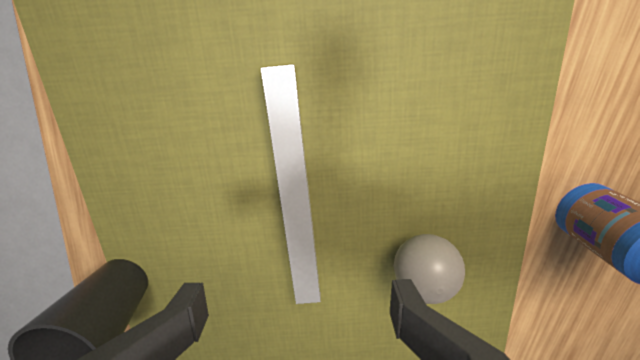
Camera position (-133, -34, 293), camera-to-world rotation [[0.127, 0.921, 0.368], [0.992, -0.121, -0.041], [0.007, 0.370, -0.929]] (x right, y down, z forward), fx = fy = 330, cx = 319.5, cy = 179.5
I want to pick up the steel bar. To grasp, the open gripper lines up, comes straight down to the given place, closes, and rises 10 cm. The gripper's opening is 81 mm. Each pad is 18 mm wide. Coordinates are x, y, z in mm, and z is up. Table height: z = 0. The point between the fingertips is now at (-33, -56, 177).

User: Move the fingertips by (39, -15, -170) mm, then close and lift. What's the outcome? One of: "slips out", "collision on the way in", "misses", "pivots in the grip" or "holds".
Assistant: holds
